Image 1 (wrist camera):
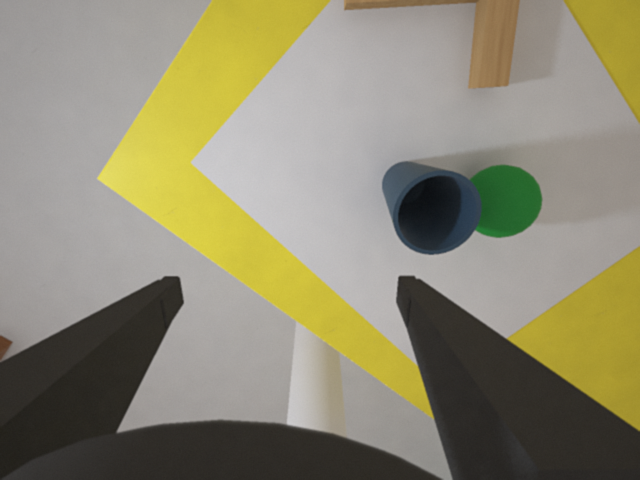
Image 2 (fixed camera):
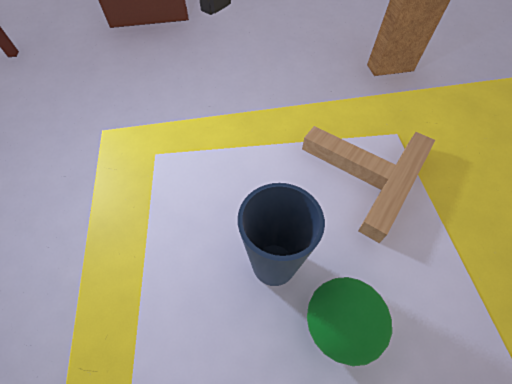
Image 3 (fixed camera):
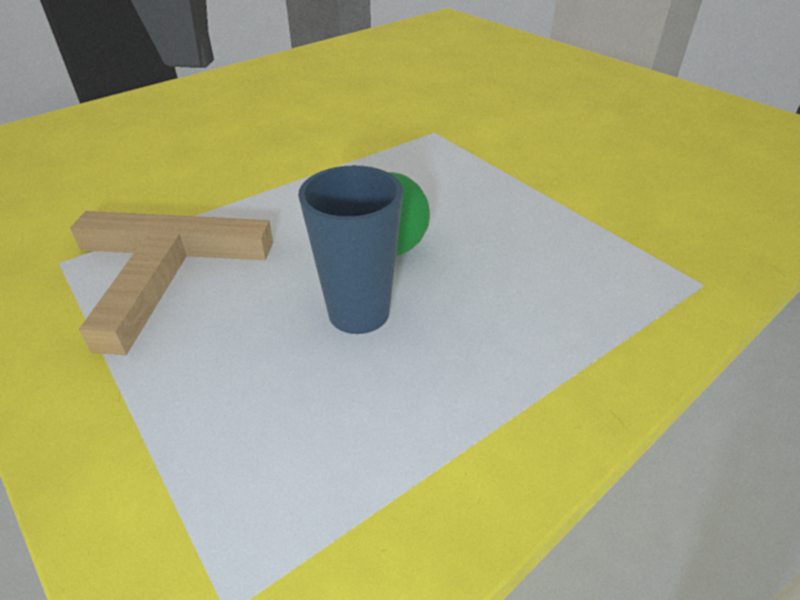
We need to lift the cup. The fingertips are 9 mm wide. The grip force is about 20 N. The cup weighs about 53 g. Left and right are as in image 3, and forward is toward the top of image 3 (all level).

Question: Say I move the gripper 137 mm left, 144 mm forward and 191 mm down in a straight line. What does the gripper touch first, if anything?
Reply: Nothing
